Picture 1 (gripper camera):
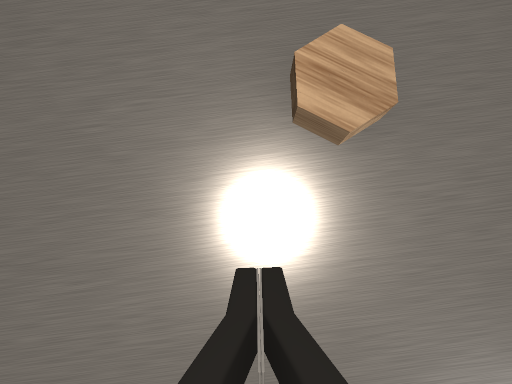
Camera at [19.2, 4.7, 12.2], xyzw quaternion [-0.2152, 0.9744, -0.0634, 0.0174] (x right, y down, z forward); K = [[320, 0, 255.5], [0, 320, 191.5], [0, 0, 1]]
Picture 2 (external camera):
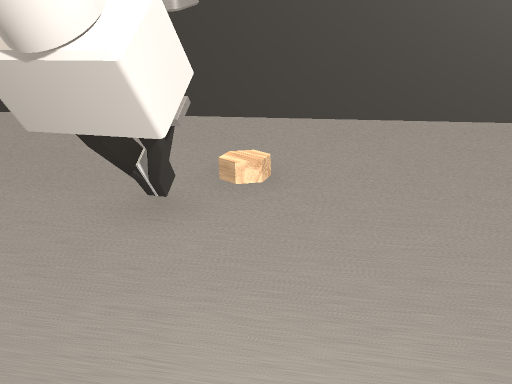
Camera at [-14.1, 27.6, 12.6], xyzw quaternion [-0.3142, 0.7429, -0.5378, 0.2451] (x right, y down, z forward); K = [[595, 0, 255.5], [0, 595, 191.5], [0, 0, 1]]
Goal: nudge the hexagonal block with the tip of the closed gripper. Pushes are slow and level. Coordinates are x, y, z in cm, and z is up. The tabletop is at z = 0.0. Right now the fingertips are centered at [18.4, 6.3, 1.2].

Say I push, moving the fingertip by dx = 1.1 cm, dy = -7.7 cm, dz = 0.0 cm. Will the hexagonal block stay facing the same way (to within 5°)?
No
